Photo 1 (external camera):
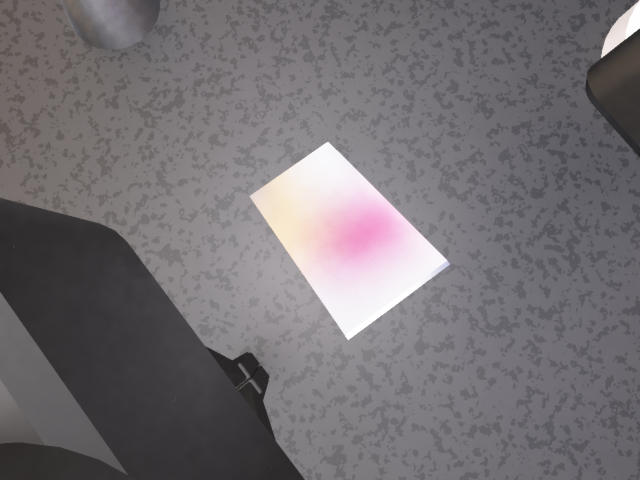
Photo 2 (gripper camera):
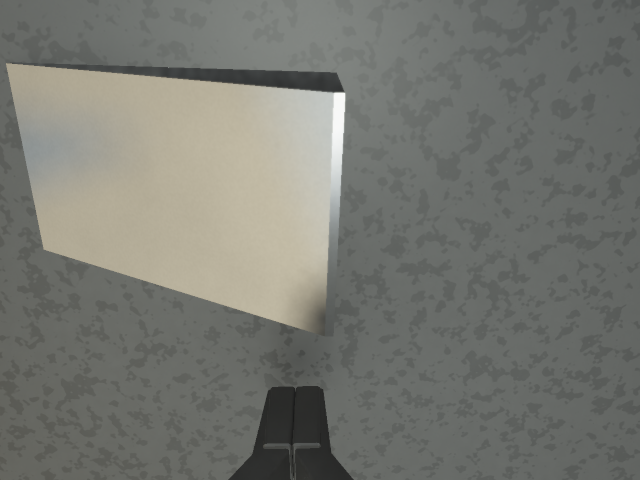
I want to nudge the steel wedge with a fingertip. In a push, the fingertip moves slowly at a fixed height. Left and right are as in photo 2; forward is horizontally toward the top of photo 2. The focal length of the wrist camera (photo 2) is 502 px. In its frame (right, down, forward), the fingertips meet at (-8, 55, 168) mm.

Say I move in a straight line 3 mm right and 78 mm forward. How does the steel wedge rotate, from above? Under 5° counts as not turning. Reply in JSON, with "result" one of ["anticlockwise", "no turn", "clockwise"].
{"result": "anticlockwise"}
